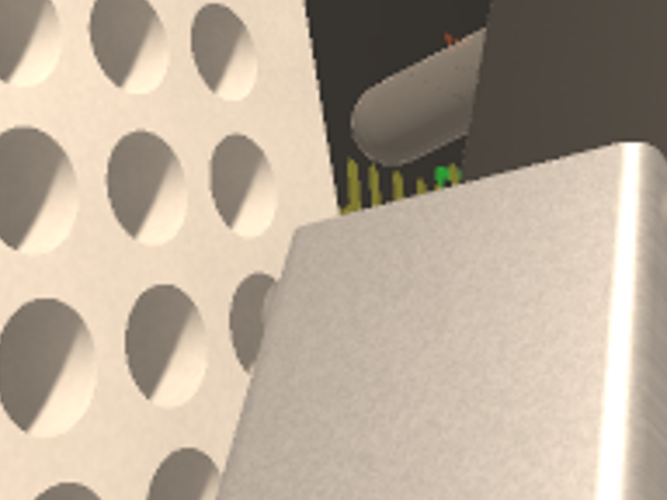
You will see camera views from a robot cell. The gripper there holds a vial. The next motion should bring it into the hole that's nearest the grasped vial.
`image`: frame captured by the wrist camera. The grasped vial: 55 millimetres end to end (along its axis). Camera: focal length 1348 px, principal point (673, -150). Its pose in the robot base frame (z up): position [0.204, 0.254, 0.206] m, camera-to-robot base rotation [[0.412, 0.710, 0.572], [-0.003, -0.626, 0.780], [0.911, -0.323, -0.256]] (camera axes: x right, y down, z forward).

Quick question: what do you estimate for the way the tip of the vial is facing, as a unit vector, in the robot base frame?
[0.12, -0.08, -0.99]

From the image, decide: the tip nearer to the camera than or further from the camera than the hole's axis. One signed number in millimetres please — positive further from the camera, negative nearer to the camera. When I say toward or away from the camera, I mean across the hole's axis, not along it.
2

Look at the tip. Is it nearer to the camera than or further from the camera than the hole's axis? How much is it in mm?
2 mm further

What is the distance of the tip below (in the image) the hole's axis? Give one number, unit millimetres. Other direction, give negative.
-1

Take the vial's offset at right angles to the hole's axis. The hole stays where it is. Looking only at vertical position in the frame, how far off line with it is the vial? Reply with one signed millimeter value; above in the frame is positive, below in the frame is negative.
+1 mm

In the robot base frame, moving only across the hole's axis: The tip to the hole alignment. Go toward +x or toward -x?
-x

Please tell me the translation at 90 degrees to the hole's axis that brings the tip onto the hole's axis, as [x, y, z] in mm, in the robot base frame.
[-0.7, -2.0, 0.0]

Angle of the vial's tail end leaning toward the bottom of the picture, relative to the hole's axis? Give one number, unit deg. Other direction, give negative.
-8.4

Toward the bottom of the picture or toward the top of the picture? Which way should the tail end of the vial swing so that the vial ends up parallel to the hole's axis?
Down

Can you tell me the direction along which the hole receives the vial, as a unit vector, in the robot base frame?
[0.00, 0.00, -1.00]

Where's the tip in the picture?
(362, 138)

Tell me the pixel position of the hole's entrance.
(244, 185)

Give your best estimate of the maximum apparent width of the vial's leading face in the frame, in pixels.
37

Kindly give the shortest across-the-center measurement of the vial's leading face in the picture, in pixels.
21

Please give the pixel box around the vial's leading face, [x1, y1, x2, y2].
[349, 121, 374, 156]

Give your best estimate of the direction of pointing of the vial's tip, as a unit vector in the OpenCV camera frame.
[-0.85, 0.46, 0.26]

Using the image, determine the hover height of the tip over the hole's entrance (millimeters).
13

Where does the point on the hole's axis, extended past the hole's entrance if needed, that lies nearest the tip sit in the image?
(354, 150)

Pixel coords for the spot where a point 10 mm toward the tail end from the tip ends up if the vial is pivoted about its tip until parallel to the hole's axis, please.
(450, 111)

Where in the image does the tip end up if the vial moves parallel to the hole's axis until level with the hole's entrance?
(253, 173)

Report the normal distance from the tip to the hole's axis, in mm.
2
